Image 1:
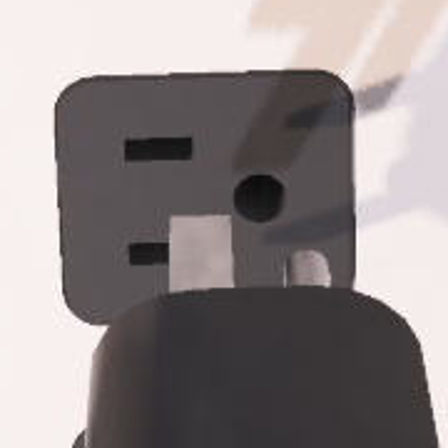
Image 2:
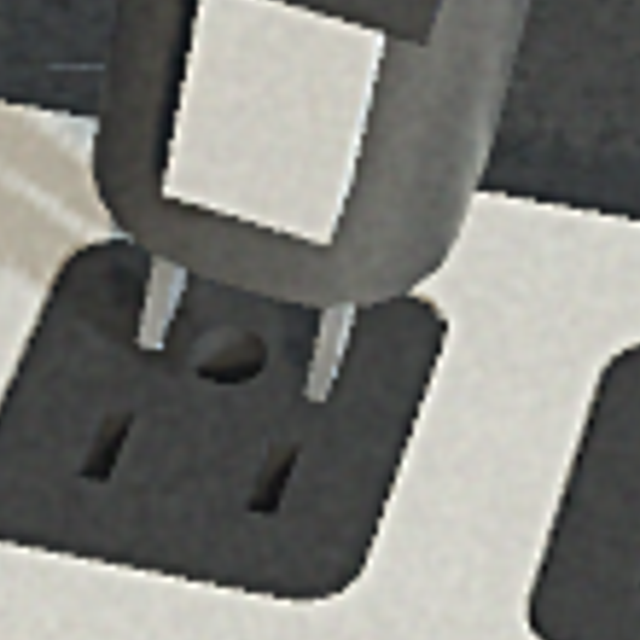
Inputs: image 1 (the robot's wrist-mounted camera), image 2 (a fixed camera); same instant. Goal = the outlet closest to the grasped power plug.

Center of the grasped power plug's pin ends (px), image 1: [250, 266]
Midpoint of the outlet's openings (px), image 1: [206, 200]
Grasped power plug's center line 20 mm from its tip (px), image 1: [258, 415]
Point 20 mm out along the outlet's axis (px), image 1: [210, 307]
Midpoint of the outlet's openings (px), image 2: [206, 410]
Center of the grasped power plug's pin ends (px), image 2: [261, 297]
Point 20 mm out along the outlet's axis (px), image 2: [203, 216]
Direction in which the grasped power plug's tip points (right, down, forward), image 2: [-0.18, 0.71, 0.68]
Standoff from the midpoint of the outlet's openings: 0.0083 m
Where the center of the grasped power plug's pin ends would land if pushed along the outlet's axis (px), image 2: [261, 376]
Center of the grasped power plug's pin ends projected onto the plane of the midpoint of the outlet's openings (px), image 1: [246, 223]

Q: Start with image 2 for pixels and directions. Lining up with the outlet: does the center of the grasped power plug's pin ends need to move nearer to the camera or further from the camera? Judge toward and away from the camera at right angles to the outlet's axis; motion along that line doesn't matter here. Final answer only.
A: Nearer

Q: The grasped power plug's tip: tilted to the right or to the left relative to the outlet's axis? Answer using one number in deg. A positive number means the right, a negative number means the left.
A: -9

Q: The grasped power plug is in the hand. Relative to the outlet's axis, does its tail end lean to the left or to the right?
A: Right

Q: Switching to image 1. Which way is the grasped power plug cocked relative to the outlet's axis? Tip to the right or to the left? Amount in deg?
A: Right, 1°
